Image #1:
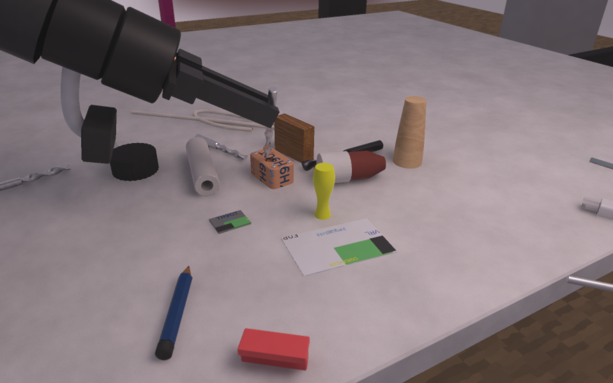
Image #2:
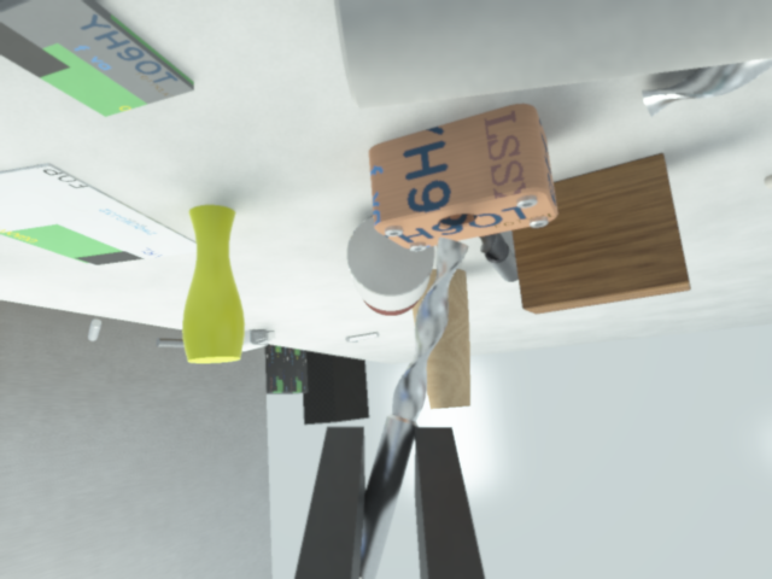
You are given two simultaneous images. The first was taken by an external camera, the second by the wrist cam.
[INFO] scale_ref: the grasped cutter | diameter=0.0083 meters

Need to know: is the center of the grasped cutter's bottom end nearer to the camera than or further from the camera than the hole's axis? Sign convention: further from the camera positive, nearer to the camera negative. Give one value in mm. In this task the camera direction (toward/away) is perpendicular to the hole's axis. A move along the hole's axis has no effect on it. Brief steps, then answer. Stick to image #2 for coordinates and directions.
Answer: Image #2: leading end at (453, 242), hole at (458, 221)
Image #1: leading end at (266, 154), hole at (269, 159)
Let g be the gap along the axis, d the offset away from image #2's camera, and s the offset to the right in image #2
s ≈ -1.9 mm
In image #2 it looks 5.3 mm out along the axis: 0.95 g + 0.32 d = 5.3
In image #1 it looks -2.9 mm across the axis (right is positive): 0.96 d - 0.28 s = -2.9
Solving: g = 6.8 mm, d = -3.6 mm
Answer: -3.6
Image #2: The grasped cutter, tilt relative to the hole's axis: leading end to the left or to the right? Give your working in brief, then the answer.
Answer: Leading end at (453, 242)
50 mm back along its center line: (401, 427)
If it were straight, that would be at (475, 435)
The difference has a component of 72.9 px to the left
At about 4.01 px/mm, that's 72.9 / 4.01 = 18.2 mm
Its back end leans asin(18.2 / 50) = 21° that way, so its leading end points to the right
Answer: Right
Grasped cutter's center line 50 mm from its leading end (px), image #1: (270, 118)
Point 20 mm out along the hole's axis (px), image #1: (268, 141)
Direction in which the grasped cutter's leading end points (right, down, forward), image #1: [-0.14, 0.62, 0.77]
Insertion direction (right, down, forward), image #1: [-0.01, 0.86, 0.51]
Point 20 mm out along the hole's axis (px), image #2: (466, 292)
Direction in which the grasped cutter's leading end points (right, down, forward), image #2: [0.28, -0.95, 0.15]
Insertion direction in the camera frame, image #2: [-0.08, -0.97, 0.21]
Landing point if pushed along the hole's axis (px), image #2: (451, 217)
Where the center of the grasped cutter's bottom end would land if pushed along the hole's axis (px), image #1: (266, 160)
